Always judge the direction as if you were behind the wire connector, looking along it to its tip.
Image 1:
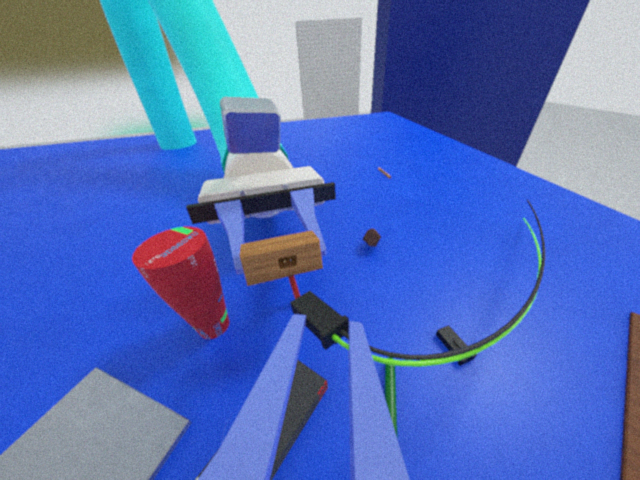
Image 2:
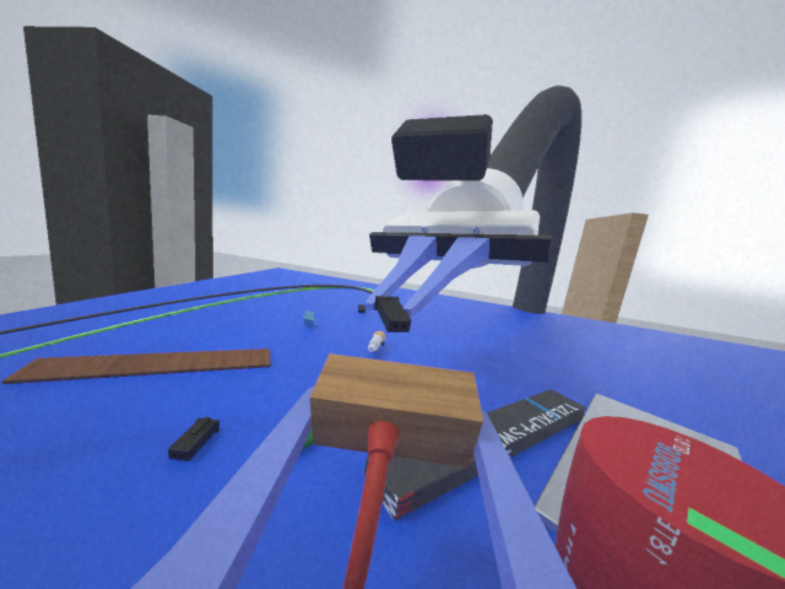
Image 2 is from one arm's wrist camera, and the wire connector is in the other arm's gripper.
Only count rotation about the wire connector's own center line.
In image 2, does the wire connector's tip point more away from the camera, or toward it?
Toward
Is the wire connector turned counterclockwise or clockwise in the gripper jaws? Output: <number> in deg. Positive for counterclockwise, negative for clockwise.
16
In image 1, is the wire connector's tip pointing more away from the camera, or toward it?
Away
